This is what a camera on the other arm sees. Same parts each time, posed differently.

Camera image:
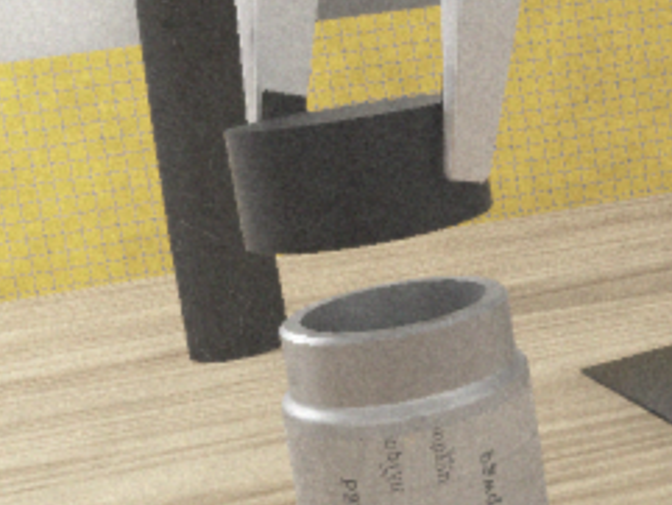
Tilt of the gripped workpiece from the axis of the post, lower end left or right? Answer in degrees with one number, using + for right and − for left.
0.7

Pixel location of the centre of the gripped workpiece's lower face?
(371, 224)

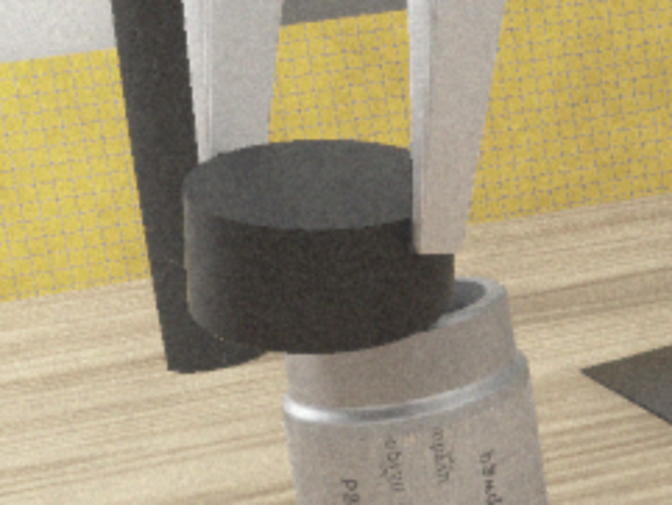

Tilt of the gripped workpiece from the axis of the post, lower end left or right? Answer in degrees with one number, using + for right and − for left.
-8.3

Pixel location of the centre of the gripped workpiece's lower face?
(323, 293)

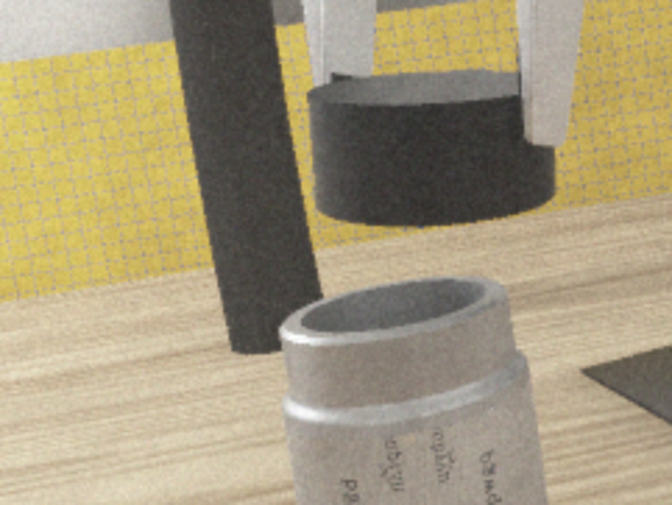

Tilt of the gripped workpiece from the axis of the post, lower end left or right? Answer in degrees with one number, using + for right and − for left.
-5.0

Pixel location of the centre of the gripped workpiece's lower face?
(437, 196)

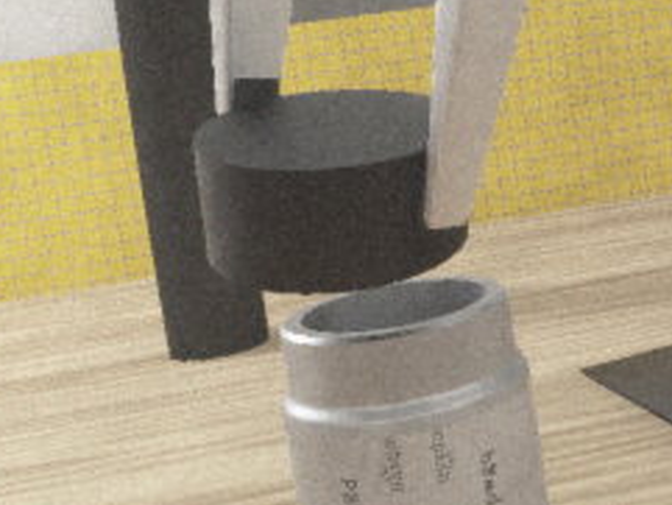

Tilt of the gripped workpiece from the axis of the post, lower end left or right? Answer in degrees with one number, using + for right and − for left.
-3.7

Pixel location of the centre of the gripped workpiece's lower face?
(341, 239)
